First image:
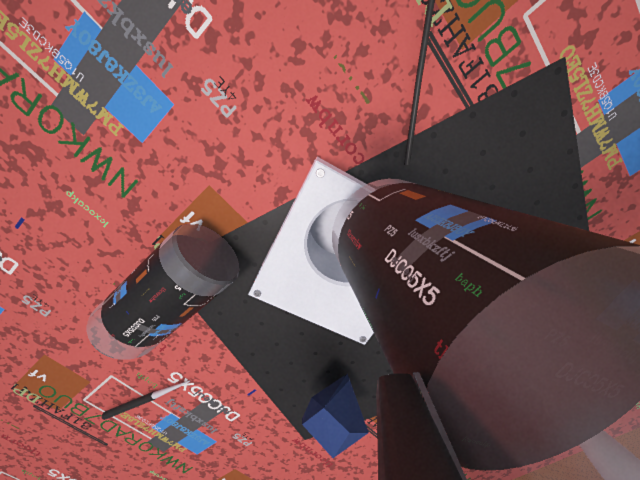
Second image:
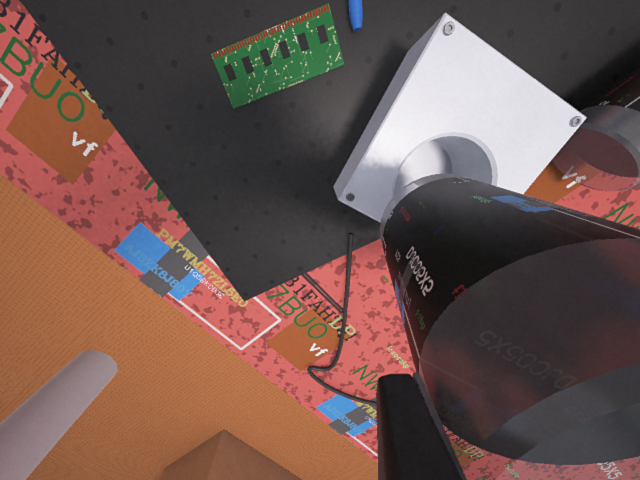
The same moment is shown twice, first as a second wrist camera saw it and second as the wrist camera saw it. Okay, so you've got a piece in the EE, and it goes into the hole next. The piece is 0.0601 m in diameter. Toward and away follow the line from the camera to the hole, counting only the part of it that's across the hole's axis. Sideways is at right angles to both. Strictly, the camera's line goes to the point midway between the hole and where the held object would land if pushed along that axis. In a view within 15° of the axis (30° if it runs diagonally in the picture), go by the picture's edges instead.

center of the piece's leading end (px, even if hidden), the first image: (383, 232)
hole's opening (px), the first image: (351, 245)
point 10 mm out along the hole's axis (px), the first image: (353, 251)
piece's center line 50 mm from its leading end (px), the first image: (436, 277)
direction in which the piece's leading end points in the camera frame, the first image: [-0.14, -0.34, 0.93]
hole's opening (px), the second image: (444, 188)
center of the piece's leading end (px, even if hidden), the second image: (434, 227)
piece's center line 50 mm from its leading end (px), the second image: (476, 272)
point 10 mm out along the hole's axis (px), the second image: (452, 191)
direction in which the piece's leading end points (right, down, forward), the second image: [0.14, -0.35, 0.93]
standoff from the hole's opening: 23.6 mm
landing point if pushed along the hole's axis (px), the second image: (417, 216)
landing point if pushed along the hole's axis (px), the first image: (374, 220)
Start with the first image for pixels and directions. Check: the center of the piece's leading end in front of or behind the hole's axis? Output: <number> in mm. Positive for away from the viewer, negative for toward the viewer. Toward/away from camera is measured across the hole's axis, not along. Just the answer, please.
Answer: -9.2
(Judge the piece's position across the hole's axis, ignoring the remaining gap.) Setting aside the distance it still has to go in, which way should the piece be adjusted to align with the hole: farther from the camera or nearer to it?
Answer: Farther
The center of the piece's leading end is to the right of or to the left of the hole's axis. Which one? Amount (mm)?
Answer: right, 20.8 mm
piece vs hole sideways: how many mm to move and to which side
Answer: 20.8 mm, left
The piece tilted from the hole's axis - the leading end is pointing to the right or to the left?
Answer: left
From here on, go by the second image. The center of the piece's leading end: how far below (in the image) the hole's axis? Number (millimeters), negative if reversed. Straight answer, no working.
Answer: 22.3
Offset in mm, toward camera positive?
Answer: 4.7 mm
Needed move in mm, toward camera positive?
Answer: -4.7 mm
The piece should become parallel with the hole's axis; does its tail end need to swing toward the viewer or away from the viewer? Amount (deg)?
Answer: away, 7°
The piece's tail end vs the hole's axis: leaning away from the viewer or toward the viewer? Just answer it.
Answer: toward
